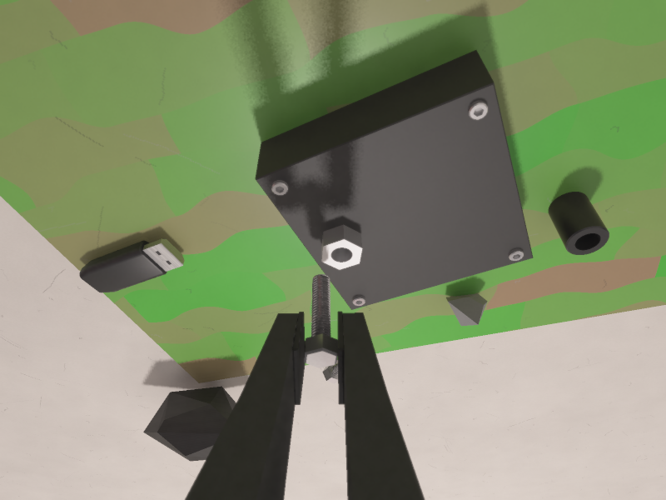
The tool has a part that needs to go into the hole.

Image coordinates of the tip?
[321, 279]

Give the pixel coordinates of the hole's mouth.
[341, 255]

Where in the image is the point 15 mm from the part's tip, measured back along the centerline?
[321, 316]

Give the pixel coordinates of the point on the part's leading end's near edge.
[321, 273]

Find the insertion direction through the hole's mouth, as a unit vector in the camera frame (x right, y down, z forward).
[-0.01, -0.72, 0.69]

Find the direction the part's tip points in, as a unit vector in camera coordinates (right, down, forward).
[-0.01, -0.72, 0.69]

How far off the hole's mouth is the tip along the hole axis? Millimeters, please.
7 mm

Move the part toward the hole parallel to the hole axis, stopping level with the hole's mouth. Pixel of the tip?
[321, 264]

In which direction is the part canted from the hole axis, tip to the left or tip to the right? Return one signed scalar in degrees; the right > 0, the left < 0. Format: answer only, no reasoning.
0.0

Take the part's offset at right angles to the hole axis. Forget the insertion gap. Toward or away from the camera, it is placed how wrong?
Too far away from the camera

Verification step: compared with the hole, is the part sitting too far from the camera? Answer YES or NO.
YES
